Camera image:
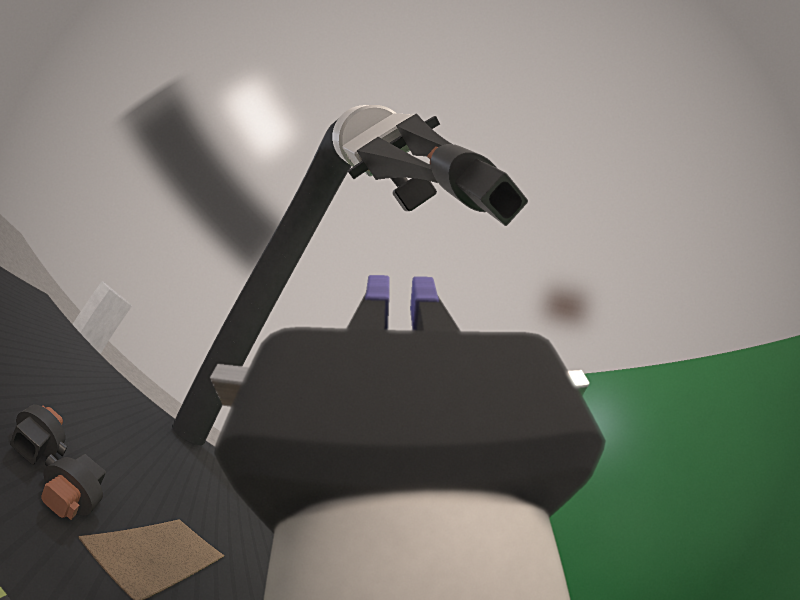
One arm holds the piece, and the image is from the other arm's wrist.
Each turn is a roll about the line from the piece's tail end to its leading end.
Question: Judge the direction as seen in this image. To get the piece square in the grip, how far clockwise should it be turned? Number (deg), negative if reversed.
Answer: 19.5
